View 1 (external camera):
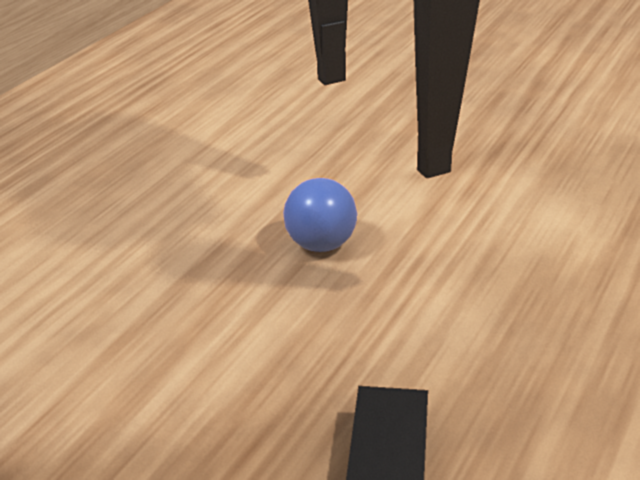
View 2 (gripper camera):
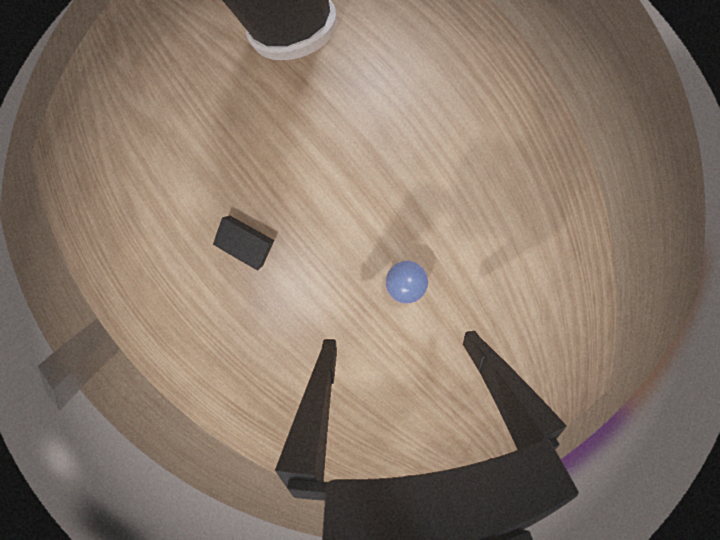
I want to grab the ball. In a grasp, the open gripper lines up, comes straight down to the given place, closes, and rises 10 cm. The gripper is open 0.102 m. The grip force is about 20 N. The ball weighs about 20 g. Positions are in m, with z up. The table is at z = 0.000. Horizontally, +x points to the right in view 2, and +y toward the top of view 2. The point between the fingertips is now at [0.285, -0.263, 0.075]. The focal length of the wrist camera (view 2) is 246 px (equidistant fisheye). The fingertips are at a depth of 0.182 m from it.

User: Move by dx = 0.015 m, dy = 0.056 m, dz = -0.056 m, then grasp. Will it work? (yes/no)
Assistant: no

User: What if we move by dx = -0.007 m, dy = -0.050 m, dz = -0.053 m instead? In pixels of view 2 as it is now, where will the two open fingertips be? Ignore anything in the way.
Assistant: [335, 353] and [430, 349]

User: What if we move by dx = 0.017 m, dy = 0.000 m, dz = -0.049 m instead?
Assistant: [358, 315] and [460, 309]
